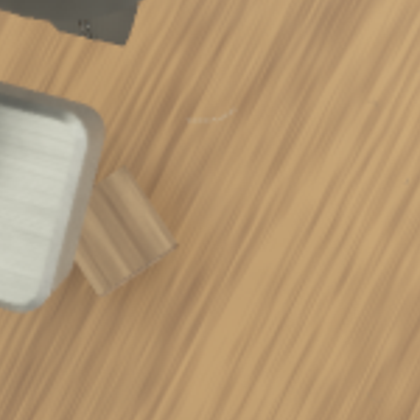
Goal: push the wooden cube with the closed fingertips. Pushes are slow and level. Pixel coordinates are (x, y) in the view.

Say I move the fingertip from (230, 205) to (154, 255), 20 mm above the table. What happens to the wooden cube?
It slides, and turns clockwise by about 45° (seen from above).
